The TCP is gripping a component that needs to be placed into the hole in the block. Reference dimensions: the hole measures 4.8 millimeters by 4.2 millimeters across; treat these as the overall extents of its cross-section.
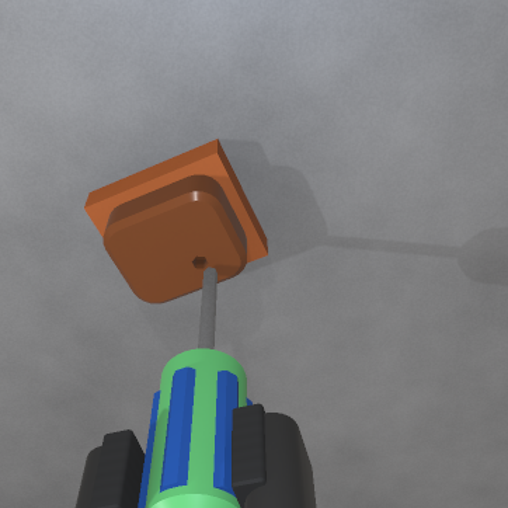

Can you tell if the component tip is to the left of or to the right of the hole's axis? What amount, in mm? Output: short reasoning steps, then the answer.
Tip at [210, 272], hole at [200, 262]
Gap along the axis ≈ 1.6 mm
Pushed straight in, it lands at [210, 269]
Its miss has a component of 11.1 px to the right
Scale that way ≈ 3.43 px/mm
Offset = 11.1 / 3.43 = 3.2 mm
=> right, 3.2 mm

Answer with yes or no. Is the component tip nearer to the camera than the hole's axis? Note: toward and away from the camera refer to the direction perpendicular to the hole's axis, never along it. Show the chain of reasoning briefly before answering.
Tip at [210, 272], hole at [200, 262]
Gap along the axis ≈ 1.6 mm
Pushed straight in, it lands at [210, 269]
Its miss has a component of 5.9 px further from the camera
Scale that way ≈ 2.86 px/mm
Offset = 5.9 / 2.86 = 2.1 mm
=> no

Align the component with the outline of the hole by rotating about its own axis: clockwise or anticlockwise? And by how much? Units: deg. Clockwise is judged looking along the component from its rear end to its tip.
Hard to tell from this view: probably between 16° clockwise and 12° anticlockwise. A closer look or another angle would help.

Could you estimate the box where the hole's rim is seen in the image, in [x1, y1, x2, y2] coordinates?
[192, 256, 207, 268]

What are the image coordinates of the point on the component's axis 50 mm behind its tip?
[203, 392]

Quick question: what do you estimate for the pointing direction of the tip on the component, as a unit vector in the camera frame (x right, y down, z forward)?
[0.00, -0.57, 0.82]

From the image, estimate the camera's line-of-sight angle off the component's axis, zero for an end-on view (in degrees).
34°

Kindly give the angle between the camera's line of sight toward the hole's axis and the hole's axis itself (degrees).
33°

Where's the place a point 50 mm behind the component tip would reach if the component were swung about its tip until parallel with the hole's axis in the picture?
[204, 391]

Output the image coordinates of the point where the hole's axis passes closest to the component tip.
[199, 265]
